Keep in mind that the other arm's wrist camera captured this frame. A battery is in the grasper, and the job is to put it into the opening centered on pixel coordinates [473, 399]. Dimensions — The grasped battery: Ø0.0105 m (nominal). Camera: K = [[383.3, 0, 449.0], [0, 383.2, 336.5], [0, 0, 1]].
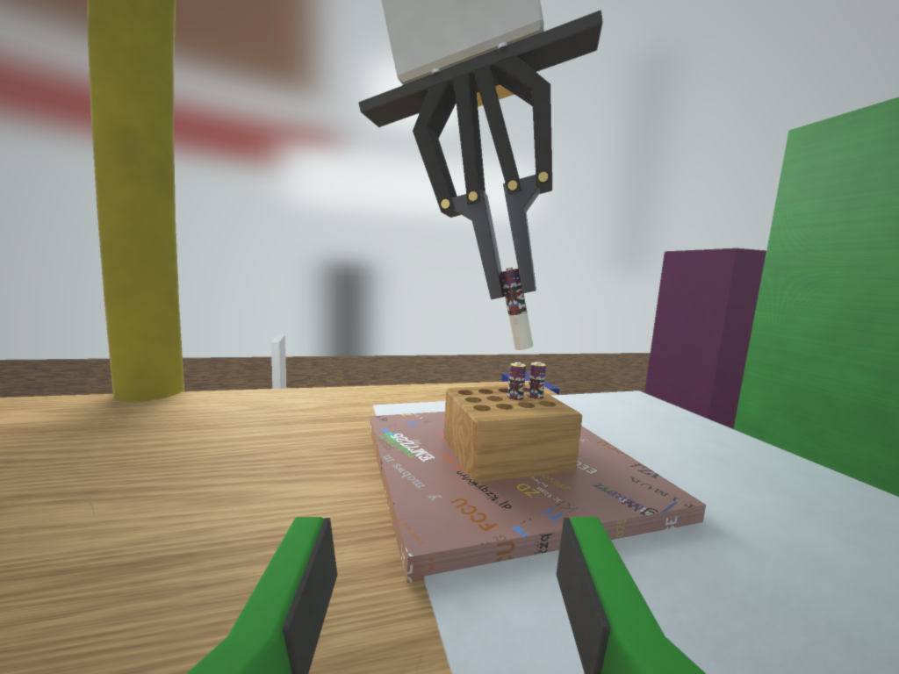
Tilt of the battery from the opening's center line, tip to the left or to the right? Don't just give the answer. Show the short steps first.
Tip at [524, 348]
30 mm back along its center line: [514, 295]
If it were straight, that would be at [528, 294]
The difference has a component of 14.0 px to the left
At about 1.85 px/mm, that's 14.0 / 1.85 = 7.6 mm
Its top leans asin(7.6 / 30) = 15° that way, so its tip points to the right
Answer: right
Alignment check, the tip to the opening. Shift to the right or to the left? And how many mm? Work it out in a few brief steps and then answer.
Tip at [524, 348], opening at [473, 399]
Gap along the axis ≈ 40.3 mm
Pushed straight in, it lands at [518, 416]
Its miss has a component of 46.0 px to the right
Scale that way ≈ 1.65 px/mm
Offset = 46.0 / 1.65 = 27.9 mm
Answer: 27.9 mm left
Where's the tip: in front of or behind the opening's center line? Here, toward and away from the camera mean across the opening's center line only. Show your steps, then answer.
Tip at [524, 348], opening at [473, 399]
Gap along the axis ≈ 40.3 mm
Pushed straight in, it lands at [518, 416]
Its miss has a component of 12.1 px toward the viewer
Scale that way ≈ 0.56 px/mm
Offset = 12.1 / 0.56 = 21.6 mm
Answer: in front
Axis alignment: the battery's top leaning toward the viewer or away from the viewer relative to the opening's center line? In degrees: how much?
1° away
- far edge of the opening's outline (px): [474, 397]
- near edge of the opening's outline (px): [472, 402]
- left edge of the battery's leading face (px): [515, 349]
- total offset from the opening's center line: 35.3 mm
